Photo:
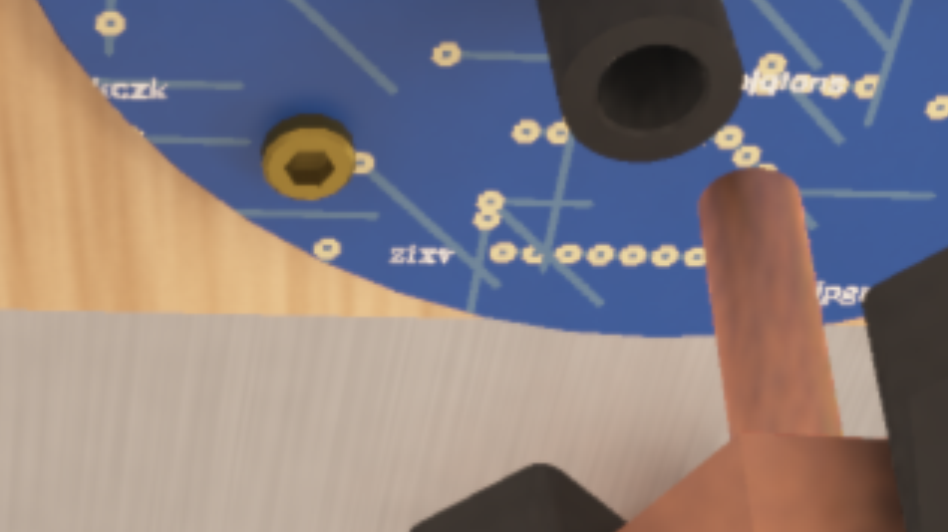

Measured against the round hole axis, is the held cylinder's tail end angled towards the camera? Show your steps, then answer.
Tip at (747, 195)
20 mm back along its center line: (786, 441)
If it were straight, that would be at (816, 426)
The difference has a component of 7.8 px away from the camera
At about 11.72 px/mm, that's 7.8 / 11.72 = 0.7 mm
Its tail end leans asin(0.7 / 20) = 2° that way, so its tip points towards the camera
Answer: No
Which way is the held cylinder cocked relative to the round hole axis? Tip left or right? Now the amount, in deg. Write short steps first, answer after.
Tip at (747, 195)
20 mm back along its center line: (786, 441)
If it were straight, that would be at (816, 426)
The difference has a component of 32.6 px left
At about 17.96 px/mm, that's 32.6 / 17.96 = 1.8 mm
Its tail end leans asin(1.8 / 20) = 5° that way, so its tip points right
Answer: 5° right
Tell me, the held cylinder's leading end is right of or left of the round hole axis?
Right
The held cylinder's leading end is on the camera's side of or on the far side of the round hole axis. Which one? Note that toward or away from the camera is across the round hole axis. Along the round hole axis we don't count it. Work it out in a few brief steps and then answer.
Tip at (747, 195), round hole at (652, 91)
Gap along the axis ≈ 1.6 mm
Pushed straight in, it lands at (742, 178)
Its miss has a component of 109.1 px away from the camera
Scale that way ≈ 12.23 px/mm
Offset = 109.1 / 12.23 = 8.9 mm
Answer: Far side
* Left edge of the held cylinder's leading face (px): (710, 203)
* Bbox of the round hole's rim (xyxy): [598, 47, 705, 133]
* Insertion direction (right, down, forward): [-0.08, -0.70, 0.71]
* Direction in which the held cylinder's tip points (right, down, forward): [0.00, -0.75, 0.67]
